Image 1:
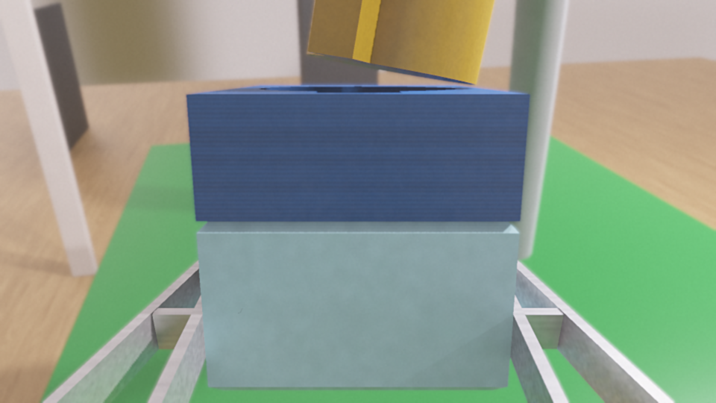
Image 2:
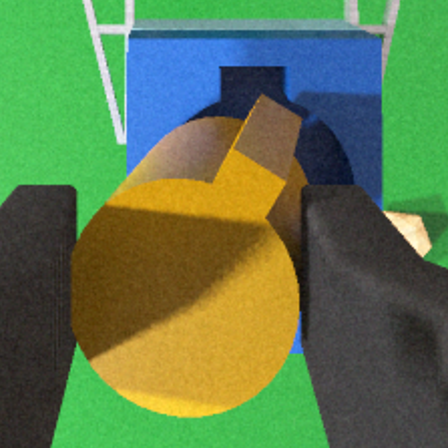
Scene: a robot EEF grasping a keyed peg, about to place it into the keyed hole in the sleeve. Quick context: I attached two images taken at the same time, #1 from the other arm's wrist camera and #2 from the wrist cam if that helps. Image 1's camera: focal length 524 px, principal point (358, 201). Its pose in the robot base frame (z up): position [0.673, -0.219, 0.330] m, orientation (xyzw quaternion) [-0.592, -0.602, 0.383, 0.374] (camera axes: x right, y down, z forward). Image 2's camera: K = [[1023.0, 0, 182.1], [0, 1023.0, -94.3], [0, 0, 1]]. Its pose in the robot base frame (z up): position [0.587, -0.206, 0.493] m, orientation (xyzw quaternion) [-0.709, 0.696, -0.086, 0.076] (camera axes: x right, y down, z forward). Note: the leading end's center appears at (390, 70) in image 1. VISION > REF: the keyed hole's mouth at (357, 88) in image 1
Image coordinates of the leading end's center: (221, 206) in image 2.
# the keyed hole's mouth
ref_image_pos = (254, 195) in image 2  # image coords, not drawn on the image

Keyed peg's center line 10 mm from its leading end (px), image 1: (401, 12)
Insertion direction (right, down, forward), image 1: [0.00, 0.97, 0.24]
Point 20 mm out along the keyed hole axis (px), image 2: (265, 228)
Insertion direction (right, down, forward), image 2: [-0.01, 0.03, 1.00]
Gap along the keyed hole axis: 3 mm
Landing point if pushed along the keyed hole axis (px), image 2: (220, 202)
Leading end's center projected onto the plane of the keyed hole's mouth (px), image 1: (390, 88)
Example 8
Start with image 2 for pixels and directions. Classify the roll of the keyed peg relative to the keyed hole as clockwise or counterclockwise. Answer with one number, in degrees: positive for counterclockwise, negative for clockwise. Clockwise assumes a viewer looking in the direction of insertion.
-31
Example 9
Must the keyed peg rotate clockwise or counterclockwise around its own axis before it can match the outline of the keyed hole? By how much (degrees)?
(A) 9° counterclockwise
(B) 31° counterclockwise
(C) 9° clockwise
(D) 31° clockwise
B
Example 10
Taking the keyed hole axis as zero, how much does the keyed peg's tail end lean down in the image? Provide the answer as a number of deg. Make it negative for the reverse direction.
1
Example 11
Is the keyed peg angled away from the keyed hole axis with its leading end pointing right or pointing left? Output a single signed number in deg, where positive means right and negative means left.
10
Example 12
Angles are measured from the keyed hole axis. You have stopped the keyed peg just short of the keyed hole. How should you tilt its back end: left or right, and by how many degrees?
Right, 10°
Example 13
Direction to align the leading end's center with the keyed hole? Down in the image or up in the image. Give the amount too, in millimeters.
1 mm up
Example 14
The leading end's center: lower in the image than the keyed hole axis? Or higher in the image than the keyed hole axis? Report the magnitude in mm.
1 mm lower
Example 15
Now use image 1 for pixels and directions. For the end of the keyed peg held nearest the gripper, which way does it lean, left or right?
right
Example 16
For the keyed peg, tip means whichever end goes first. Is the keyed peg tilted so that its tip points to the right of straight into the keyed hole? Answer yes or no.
no
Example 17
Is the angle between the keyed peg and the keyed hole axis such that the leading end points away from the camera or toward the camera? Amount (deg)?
1° toward
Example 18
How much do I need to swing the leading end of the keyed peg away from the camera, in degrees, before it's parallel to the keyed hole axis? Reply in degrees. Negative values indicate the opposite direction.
1
